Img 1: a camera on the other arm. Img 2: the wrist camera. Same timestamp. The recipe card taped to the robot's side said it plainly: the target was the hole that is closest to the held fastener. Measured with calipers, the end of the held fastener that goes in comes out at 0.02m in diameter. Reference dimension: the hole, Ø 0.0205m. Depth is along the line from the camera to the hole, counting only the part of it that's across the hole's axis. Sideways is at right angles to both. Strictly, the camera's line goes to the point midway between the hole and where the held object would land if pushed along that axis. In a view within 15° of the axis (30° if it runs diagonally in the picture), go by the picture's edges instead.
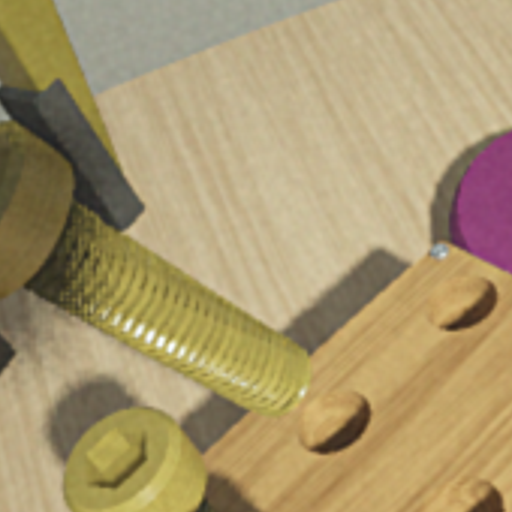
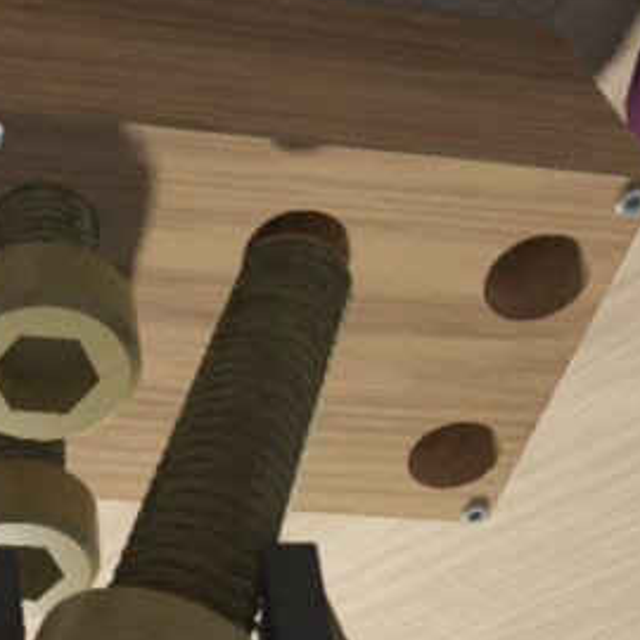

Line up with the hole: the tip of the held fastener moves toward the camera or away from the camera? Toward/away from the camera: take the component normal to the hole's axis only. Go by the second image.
away
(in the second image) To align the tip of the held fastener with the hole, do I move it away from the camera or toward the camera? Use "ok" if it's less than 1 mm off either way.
away
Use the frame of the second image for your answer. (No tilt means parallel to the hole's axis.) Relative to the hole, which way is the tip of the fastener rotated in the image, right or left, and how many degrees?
Right, 19 degrees
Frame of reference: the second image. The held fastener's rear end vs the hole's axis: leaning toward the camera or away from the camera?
toward
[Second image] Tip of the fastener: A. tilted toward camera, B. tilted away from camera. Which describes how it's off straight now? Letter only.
B
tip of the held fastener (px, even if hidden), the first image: (281, 381)
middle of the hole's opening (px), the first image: (333, 421)
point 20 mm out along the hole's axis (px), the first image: (304, 371)
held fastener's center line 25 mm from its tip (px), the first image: (216, 343)
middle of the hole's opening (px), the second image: (297, 256)
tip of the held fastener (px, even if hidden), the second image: (297, 280)
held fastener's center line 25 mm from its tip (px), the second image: (265, 369)
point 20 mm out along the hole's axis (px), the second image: (315, 323)
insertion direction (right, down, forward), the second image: [-0.05, -0.68, 0.73]
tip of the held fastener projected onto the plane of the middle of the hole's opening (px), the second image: (281, 225)
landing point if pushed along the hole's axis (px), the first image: (306, 422)
